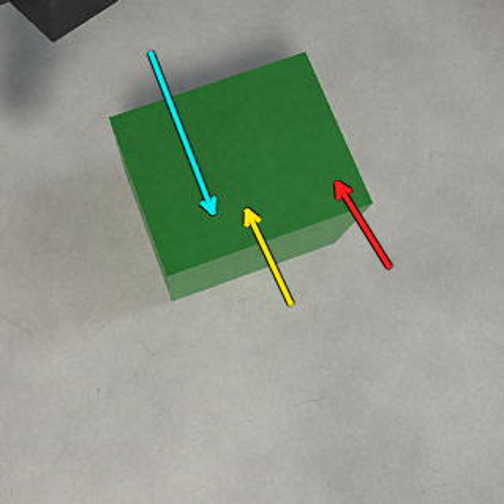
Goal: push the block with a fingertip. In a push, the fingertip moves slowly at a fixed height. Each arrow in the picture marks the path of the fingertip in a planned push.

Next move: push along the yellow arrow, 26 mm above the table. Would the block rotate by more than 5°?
No
